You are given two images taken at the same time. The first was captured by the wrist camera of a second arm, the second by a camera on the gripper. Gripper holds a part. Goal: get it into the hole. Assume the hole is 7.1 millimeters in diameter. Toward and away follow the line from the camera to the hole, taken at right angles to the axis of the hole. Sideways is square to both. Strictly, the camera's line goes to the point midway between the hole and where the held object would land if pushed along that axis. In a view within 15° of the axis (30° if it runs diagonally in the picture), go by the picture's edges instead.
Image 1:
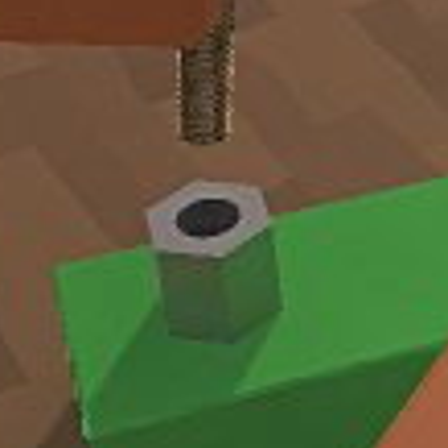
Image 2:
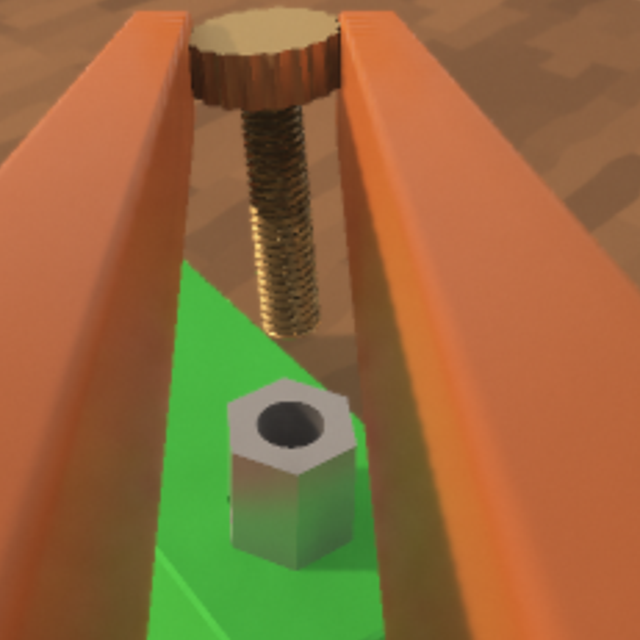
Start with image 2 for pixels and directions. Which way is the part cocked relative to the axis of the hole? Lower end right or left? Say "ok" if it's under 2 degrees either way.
right
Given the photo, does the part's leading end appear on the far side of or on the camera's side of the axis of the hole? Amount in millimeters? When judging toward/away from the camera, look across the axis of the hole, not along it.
far side, 0.9 mm
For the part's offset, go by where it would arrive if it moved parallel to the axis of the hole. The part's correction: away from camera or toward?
Toward the camera.
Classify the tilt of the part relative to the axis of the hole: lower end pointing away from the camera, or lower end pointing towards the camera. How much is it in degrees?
towards, 6 degrees
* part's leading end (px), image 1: x=203, y=134
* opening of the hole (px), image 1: x=208, y=217
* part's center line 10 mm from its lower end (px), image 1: x=205, y=55
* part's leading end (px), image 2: x=291, y=324
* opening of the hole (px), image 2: x=290, y=424
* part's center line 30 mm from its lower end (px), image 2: x=264, y=37
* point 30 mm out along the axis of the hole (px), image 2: x=293, y=169
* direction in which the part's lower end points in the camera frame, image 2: [0.09, 0.94, 0.32]
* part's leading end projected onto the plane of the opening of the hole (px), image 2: x=290, y=418
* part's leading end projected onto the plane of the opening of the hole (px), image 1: x=215, y=219
